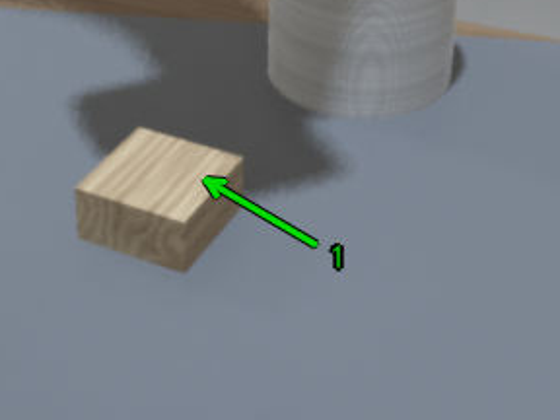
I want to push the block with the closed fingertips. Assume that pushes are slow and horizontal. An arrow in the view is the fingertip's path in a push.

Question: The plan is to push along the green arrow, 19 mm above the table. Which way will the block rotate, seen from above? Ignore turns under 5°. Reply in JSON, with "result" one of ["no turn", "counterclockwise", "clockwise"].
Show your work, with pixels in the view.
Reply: The push goes from [314, 244] to [206, 180].
In the view, it goes mostly left.
The center of mass is at [160, 197]. Projected to the push's height, it's at [160, 181].
The push's line passes above the center of mass.
Pushing left, above the center of mass, turns it counterclockwise.
Answer: {"result": "counterclockwise"}
